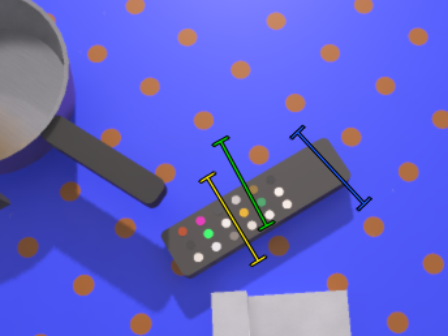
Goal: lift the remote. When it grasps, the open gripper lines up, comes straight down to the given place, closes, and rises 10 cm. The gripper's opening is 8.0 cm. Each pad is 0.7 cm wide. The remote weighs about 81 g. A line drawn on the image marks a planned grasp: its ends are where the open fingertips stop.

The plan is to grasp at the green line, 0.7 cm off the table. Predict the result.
A finger hits the remote on the way in.
